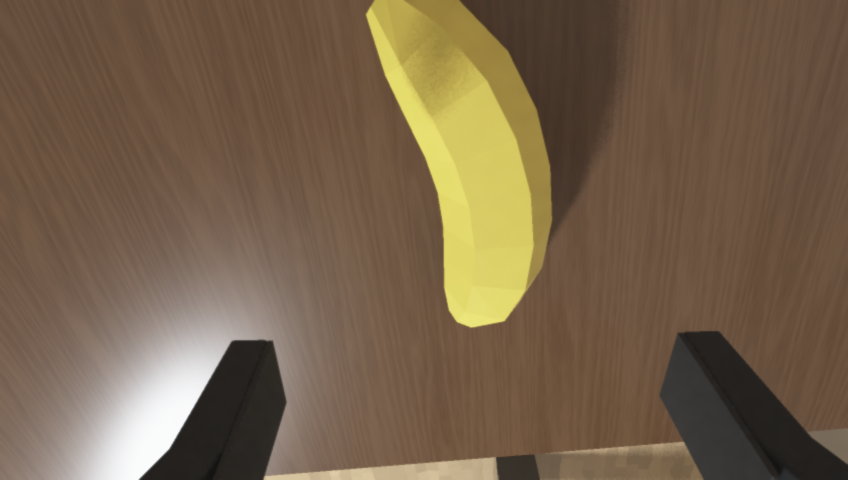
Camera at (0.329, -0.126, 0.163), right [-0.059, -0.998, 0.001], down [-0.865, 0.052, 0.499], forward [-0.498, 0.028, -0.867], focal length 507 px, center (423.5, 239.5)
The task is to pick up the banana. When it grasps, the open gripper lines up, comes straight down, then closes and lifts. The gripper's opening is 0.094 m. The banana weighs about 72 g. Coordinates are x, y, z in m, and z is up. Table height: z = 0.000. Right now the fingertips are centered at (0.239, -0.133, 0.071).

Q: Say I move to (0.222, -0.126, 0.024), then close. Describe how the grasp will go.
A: It slips out of the fingers as they lift.

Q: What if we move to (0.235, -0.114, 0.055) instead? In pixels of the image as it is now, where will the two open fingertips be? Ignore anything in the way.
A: (230, 346) and (570, 339)

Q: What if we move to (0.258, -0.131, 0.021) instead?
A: (300, 213) and (602, 206)
